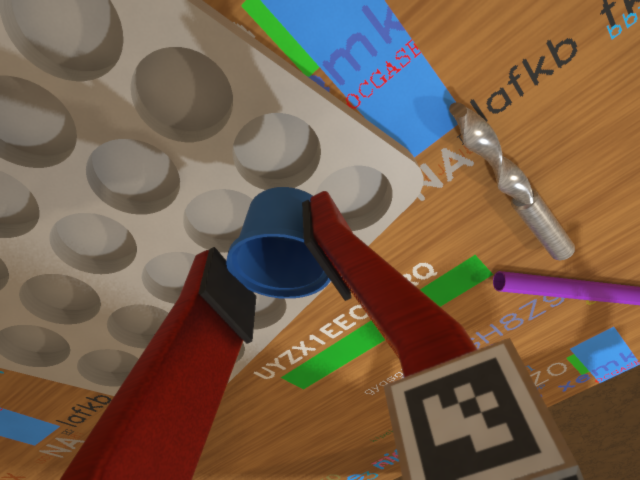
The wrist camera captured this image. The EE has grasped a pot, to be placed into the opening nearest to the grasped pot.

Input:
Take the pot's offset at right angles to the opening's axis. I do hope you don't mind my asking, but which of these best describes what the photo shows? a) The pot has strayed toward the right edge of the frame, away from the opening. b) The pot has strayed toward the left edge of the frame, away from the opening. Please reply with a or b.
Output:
a
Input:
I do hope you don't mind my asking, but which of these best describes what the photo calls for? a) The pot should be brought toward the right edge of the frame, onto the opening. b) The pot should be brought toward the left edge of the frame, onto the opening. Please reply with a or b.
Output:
b
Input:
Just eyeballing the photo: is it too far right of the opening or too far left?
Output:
It's too far right.
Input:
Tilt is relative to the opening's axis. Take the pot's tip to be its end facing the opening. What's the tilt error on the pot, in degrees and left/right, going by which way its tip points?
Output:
11° right
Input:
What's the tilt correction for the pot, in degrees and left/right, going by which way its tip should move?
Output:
11° left
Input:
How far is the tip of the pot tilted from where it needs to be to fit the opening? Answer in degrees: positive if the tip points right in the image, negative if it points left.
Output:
+11°
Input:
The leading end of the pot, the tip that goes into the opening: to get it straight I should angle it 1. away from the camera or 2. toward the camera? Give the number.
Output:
1
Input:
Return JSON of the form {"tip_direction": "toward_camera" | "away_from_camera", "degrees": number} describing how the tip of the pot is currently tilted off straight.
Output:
{"tip_direction": "toward_camera", "degrees": 9}
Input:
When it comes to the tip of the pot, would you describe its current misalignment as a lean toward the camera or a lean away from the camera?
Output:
Toward
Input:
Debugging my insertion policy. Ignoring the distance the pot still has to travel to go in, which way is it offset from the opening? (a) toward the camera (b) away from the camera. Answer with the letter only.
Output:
b
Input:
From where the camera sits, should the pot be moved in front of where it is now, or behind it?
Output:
in front
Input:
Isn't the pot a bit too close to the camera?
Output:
No
